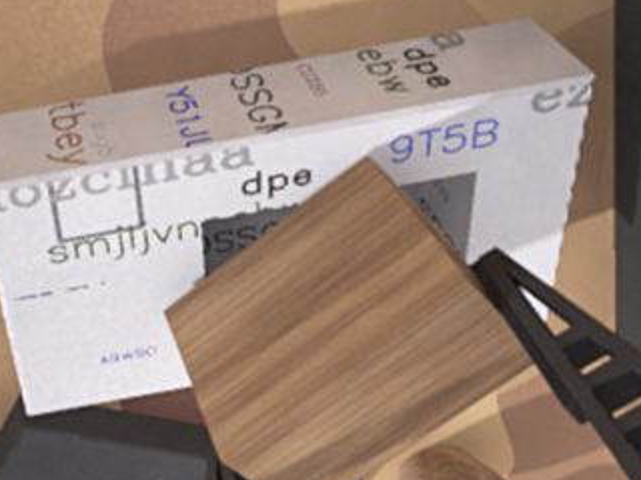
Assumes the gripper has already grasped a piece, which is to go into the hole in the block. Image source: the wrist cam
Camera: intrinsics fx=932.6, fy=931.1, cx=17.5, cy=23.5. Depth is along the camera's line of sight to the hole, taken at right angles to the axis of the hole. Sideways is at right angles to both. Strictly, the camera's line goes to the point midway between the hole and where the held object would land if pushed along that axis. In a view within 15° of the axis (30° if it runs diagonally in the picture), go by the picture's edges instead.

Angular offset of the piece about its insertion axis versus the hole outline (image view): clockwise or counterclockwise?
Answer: counterclockwise
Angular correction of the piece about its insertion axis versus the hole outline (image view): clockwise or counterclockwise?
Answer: clockwise
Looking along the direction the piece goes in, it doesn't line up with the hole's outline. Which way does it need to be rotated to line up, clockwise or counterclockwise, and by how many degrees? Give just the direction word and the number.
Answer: clockwise 34
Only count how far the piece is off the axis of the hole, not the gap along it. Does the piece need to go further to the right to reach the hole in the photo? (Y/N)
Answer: Y
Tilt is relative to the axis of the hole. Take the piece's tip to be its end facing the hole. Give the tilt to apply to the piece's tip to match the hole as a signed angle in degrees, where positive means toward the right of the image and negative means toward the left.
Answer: +4°
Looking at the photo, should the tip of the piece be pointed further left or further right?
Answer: It should be pointed further right.
